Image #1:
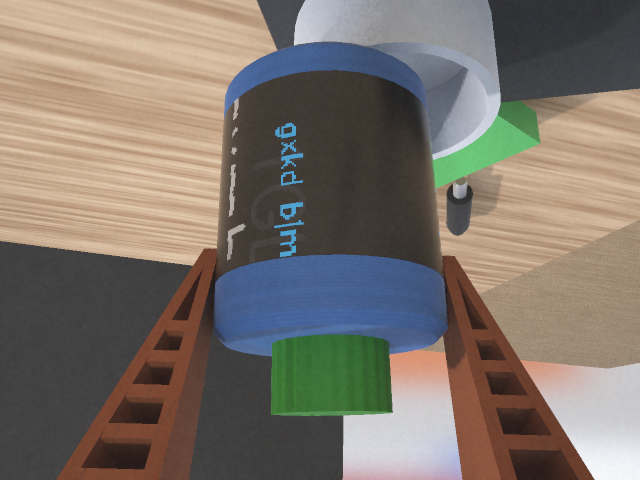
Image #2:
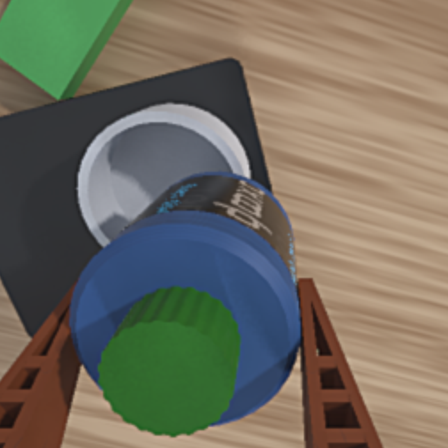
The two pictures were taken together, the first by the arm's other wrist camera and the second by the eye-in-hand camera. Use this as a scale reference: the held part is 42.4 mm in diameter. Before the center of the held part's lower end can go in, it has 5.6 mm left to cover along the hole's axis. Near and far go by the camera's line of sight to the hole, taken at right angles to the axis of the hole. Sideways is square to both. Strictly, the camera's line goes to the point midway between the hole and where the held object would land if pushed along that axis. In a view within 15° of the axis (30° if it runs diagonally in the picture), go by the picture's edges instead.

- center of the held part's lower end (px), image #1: (325, 101)
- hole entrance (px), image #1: (392, 114)
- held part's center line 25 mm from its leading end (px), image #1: (327, 209)
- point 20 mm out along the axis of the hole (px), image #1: (394, 189)
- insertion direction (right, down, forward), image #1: [0.03, -0.92, 0.38]
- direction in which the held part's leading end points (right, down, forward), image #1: [-0.01, -0.94, 0.34]
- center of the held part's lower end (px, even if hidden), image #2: (219, 242)
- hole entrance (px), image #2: (163, 198)
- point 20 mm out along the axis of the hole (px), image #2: (147, 221)
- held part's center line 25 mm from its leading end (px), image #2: (205, 278)
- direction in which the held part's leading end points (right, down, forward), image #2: [0.04, -0.31, 0.95]
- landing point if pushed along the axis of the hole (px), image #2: (221, 235)
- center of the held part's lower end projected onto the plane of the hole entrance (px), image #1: (326, 80)
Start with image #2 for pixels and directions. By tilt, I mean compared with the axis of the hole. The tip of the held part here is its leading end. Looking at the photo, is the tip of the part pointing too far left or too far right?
It's pointing too far right.
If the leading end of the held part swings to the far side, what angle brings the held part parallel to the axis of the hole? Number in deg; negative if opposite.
-1
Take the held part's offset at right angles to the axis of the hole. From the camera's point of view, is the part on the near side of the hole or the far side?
The far side.
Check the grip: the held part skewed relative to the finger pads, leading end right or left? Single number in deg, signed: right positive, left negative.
2
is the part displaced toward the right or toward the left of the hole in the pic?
toward the right
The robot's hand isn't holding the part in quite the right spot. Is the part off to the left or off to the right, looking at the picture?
It's off to the right.
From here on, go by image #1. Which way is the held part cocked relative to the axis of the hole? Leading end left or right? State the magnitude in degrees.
left, 2°
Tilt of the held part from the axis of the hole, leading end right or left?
left
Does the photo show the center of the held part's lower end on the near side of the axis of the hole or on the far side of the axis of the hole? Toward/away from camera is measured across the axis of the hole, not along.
near side
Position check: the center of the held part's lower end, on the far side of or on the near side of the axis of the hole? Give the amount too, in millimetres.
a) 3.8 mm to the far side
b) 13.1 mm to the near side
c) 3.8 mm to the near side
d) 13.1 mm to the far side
b
